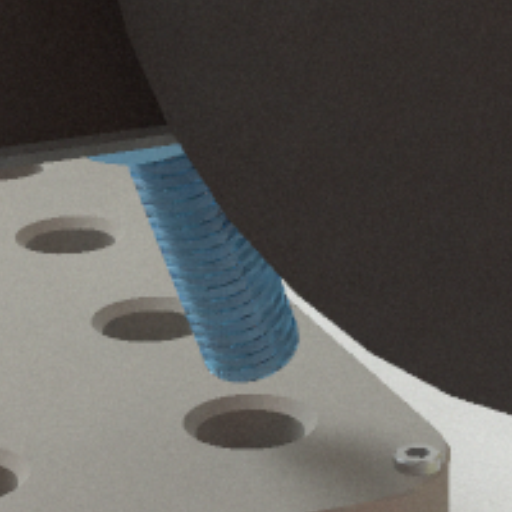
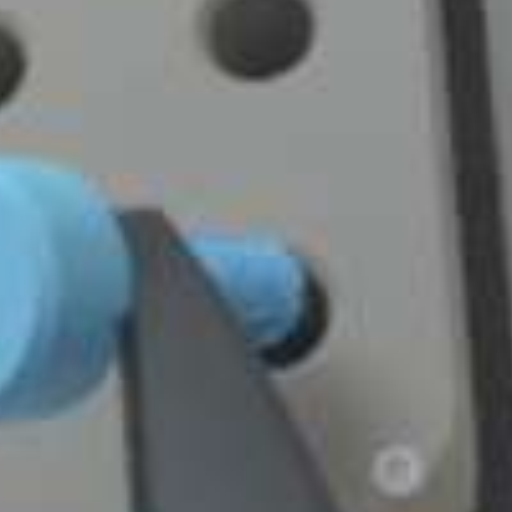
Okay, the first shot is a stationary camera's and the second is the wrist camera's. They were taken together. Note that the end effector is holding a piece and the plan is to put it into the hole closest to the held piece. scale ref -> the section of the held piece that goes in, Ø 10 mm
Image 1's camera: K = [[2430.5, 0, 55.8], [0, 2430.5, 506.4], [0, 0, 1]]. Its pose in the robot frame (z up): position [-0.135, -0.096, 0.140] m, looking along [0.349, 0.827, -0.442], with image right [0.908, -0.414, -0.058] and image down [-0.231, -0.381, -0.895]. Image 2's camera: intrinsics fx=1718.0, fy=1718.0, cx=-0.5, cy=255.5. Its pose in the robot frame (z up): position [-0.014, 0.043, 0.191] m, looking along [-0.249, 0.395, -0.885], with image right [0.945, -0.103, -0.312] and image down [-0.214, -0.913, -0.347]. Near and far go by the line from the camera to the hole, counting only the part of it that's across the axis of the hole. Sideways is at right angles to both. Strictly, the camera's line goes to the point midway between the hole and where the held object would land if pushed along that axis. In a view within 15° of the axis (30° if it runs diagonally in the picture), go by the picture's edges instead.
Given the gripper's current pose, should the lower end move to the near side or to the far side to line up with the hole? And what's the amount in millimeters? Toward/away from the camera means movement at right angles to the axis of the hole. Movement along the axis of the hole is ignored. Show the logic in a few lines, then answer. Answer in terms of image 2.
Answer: Image 2: lower end at [255, 291], hole at [270, 311]
Image 1: lower end at [252, 347], hole at [250, 420]
Let g be the gap along the axis, d the offset away from image 2's camera, and s the offset to the right in image 2
s ≈ -0.3 mm
In image 2 it looks 2.2 mm out along the axis: 0.36 g + 0.93 d = 2.2
In image 1 it looks 7.2 mm out along the axis: 0.91 g + 0.29 d + 0.29 s = 7.2
Solving: g = 8.3 mm, d = -0.8 mm
Final answer: 0.8 mm to the far side
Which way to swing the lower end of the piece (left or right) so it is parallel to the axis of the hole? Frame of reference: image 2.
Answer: Left
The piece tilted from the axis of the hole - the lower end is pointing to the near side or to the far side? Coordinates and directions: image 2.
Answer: Far side
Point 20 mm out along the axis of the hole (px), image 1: [245, 230]
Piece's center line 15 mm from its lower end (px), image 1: [212, 239]
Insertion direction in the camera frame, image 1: [0.06, 0.90, 0.44]
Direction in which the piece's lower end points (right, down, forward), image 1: [0.31, 0.62, 0.72]
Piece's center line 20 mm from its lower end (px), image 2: [129, 291]
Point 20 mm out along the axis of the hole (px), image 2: [228, 234]
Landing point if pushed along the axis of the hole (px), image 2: [271, 320]
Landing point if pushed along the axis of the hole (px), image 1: [254, 424]
